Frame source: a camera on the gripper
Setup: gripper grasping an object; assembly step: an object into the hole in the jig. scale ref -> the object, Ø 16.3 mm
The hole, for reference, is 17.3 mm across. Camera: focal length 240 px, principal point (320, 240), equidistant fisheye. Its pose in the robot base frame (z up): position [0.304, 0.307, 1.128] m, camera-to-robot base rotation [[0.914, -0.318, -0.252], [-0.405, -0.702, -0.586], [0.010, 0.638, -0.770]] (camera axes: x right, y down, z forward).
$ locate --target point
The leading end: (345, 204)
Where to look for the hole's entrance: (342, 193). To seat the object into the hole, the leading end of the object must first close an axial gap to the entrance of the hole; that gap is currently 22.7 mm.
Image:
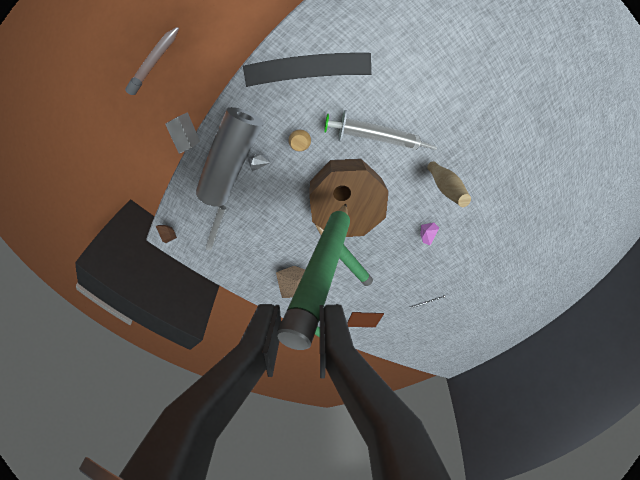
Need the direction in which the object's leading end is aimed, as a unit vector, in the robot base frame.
[0.21, -0.18, -0.96]
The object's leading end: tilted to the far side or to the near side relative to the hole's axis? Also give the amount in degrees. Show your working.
Leading end at (345, 204)
50 mm back along its center line: (333, 235)
If it were straight, that would be at (352, 241)
The difference has a component of 7.2 px to the near side
At about 1.1 px/mm, that's 7.2 / 1.1 = 6.5 mm
Its rear end leans asin(6.5 / 50) = 7° that way, so its leading end points to the far side
Answer: far side, 7°
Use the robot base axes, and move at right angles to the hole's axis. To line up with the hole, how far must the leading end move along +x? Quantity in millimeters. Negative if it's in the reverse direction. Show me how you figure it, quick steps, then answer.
Move right ≈ -1.2 mm, along [0.98, -0.20, 0.00]
Move to the far side ≈ 1.1 mm, along [-0.20, -0.98, 0.00]
x: -1.2 × 0.98 + 1.1 × -0.2 = -1.4 mm
Answer: -1.4
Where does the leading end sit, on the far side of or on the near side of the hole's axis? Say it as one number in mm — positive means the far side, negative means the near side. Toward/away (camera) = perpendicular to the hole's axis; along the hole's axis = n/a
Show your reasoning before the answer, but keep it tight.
Leading end at (345, 204), hole at (342, 193)
Gap along the axis ≈ 22.7 mm
Pushed straight in, it lands at (343, 192)
Its miss has a component of 1.0 px to the near side
Scale that way ≈ 0.92 px/mm
Offset = 1.0 / 0.92 = 1.1 mm
Answer: -1.1
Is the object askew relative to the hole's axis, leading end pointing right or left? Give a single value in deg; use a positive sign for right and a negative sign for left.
+14
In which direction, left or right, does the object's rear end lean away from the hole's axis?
left
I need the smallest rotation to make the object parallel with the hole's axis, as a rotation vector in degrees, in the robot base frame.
[10, 12, 0]
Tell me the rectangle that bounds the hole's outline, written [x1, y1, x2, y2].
[333, 185, 351, 201]
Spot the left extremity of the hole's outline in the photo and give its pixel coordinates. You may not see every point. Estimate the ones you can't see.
(333, 195)
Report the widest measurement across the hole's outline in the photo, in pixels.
18 px
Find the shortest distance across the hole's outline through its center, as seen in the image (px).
16 px
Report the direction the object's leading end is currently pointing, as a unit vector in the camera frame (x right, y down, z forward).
[0.25, -0.56, 0.79]
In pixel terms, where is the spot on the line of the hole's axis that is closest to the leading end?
(344, 205)
